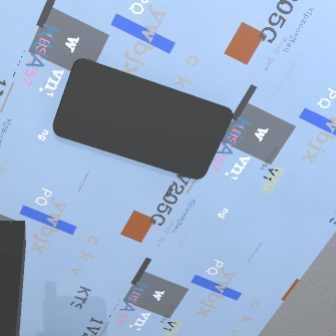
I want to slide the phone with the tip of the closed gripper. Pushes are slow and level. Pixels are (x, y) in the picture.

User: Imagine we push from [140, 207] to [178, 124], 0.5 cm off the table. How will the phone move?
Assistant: It slides, and turns counterclockwise by about 30° (seen from above).

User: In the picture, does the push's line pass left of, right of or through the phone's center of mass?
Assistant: Right of it

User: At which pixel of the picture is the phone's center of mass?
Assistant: [141, 120]

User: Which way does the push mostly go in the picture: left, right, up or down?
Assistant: up
